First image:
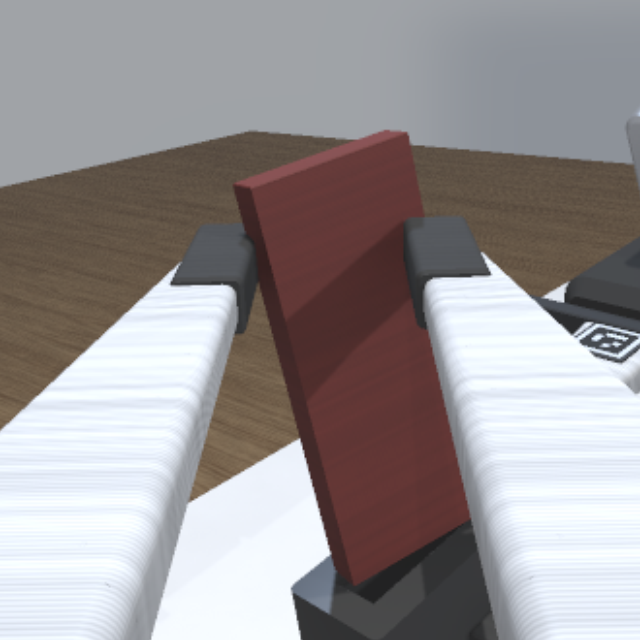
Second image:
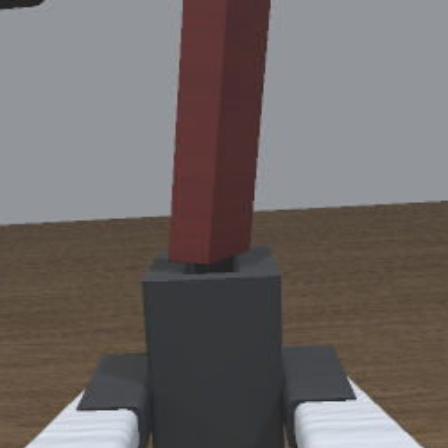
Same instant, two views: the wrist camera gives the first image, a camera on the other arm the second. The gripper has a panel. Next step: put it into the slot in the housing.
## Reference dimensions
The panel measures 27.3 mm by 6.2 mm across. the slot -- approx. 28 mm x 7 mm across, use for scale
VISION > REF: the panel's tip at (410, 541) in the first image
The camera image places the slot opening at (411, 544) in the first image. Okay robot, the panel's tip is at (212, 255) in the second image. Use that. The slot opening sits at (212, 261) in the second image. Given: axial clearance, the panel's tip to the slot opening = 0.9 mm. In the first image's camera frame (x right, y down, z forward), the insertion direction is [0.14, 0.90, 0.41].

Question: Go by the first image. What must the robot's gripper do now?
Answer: Swing the panel's tail end 5.0° right and 4.5° closer to the camera, pivoting on its tip. Twist it 14.5° counterclockwise, as seen from its tail end. Then push it straight in.
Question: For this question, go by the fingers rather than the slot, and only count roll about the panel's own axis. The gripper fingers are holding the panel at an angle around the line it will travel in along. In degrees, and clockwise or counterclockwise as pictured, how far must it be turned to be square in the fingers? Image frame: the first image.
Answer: 31.6 degrees, clockwise
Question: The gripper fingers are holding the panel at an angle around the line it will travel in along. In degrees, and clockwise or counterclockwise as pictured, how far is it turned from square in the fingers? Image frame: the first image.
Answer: 31.6 degrees, counterclockwise
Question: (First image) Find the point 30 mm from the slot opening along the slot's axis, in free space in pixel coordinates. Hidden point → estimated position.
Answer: (393, 395)
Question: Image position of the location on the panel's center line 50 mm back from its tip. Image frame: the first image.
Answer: (348, 272)
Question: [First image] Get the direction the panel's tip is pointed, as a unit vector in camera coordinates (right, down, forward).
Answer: [0.23, 0.92, 0.33]
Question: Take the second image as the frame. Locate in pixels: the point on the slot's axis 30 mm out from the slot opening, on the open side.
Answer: (203, 61)
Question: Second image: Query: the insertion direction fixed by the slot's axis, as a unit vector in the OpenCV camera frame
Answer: [0.05, 0.95, 0.30]
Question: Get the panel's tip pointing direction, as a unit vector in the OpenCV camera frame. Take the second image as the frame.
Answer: [-0.07, 0.95, 0.30]
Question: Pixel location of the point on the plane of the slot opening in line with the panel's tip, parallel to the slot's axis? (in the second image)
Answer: (212, 261)
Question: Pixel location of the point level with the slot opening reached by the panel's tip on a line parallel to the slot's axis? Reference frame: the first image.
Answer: (411, 545)
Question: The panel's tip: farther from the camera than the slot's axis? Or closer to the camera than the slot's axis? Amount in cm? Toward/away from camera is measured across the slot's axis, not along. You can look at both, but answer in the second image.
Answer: Farther, 0.02 cm
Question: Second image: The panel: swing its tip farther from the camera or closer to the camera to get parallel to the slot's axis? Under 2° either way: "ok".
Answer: ok
